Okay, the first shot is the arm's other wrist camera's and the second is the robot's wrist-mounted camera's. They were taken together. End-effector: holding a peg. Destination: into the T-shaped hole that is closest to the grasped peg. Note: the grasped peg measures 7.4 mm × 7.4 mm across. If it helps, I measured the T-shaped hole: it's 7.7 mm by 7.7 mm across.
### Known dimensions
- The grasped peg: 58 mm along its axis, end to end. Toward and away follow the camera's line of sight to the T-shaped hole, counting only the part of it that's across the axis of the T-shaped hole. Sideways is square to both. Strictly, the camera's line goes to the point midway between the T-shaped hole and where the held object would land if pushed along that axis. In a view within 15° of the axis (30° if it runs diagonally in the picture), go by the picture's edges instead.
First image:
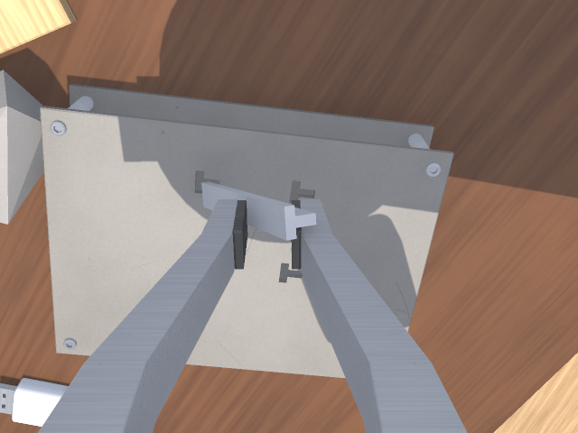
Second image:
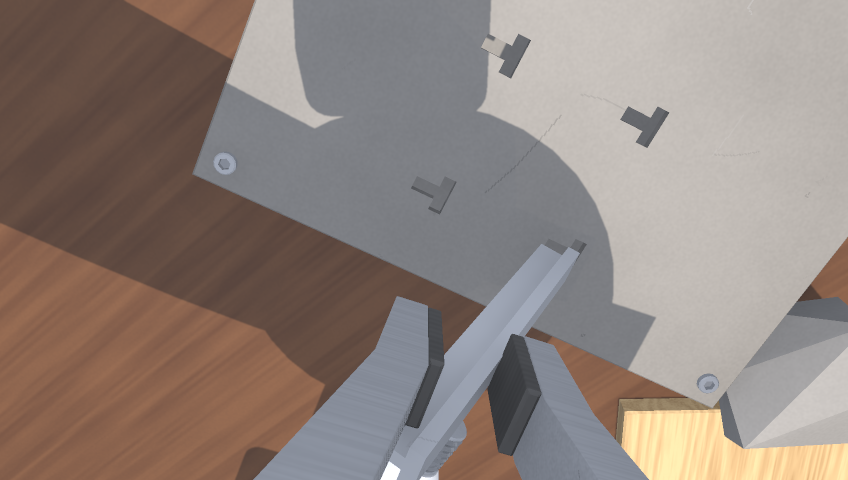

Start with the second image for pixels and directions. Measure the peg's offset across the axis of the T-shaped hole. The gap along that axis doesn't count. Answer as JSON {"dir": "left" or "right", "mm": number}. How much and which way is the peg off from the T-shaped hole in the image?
{"dir": "left", "mm": 1.5}
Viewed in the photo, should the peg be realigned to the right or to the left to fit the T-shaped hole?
Right
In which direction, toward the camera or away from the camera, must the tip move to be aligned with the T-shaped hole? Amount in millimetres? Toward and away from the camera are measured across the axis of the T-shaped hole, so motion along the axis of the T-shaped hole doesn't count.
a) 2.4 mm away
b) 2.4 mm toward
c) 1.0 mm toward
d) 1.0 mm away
a
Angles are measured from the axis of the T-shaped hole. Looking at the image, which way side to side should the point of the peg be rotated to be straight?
Left
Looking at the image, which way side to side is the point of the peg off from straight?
Right
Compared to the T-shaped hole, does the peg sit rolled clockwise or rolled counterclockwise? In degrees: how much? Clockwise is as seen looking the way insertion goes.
Counterclockwise, 7°
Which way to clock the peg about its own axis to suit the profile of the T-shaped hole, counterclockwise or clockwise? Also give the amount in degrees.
Clockwise, 7°
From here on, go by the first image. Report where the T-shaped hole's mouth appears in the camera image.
[207, 182]
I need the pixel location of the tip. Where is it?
[214, 193]
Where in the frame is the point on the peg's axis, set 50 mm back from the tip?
[284, 215]
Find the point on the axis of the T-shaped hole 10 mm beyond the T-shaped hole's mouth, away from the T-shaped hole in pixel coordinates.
[203, 196]
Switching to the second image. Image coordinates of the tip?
[555, 257]
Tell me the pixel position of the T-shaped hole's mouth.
[561, 251]
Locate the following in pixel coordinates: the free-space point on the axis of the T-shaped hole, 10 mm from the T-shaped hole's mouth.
[570, 271]
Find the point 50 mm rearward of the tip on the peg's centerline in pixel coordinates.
[427, 417]
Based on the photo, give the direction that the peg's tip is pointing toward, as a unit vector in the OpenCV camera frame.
[0.51, -0.42, 0.75]
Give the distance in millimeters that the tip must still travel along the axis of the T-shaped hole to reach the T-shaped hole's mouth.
6.7 mm
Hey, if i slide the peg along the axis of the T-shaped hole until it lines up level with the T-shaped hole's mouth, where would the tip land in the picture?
[550, 245]
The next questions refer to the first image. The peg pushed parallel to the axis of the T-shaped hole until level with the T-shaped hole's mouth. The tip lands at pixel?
[216, 184]
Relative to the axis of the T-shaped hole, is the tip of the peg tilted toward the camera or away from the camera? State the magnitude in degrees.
Away, 24°
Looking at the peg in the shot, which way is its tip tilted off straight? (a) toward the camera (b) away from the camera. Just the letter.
b
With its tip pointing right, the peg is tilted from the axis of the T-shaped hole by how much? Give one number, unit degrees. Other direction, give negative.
-19
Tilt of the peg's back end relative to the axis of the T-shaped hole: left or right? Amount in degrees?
Right, 19°
